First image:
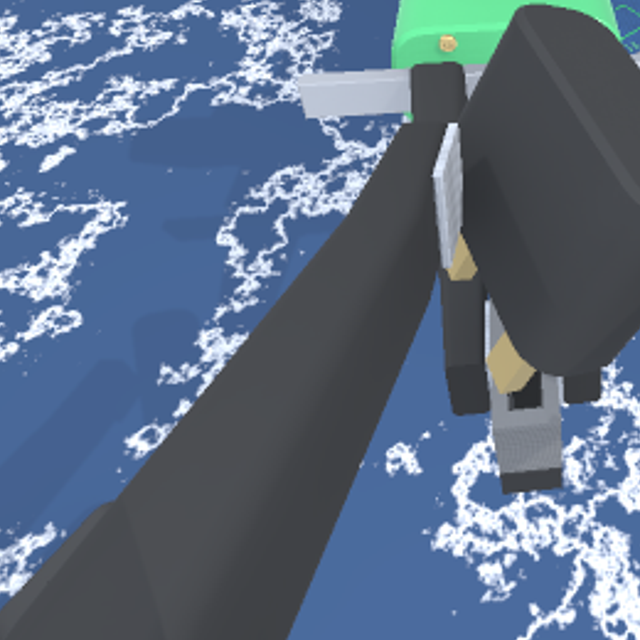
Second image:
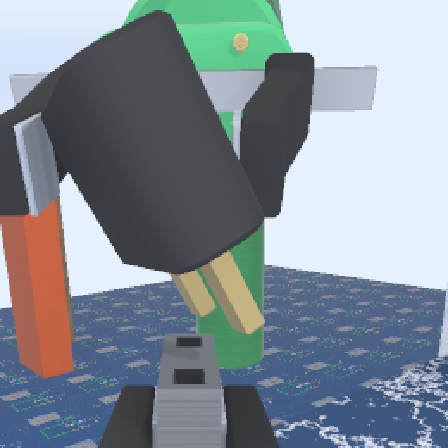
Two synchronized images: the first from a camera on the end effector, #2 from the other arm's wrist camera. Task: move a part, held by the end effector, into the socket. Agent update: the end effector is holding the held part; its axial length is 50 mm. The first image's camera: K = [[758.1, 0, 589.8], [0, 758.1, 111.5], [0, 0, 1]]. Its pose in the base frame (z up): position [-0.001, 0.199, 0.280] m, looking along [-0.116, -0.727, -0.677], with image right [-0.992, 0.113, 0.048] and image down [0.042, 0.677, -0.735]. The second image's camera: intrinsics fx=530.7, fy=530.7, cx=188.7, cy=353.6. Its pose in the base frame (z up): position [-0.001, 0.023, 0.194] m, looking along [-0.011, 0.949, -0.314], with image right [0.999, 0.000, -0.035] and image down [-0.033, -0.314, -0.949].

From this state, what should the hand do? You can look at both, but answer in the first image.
Tilt the part's rear end 29° left and 4° towards the camera, pivoting on its tip. Roll it 22° clockwise, as seen from its rear end. Shift the part 7.4 mm right and 1.4 mm away from the camera. Then slide it straight in.
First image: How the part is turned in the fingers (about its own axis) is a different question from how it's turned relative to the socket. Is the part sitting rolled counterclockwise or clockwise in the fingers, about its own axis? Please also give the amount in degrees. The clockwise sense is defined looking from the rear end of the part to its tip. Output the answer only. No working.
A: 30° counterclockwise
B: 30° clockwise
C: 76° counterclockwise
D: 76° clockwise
A
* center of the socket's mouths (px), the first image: (521, 327)
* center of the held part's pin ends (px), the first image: (476, 319)
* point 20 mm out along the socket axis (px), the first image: (515, 261)
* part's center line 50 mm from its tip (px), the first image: (622, 99)
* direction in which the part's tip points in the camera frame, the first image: [-0.47, 0.73, 0.49]
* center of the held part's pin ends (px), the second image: (225, 319)
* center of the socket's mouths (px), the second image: (189, 357)
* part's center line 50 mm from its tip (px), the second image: (92, 73)
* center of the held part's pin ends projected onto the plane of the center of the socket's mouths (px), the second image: (224, 354)
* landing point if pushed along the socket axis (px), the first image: (480, 341)
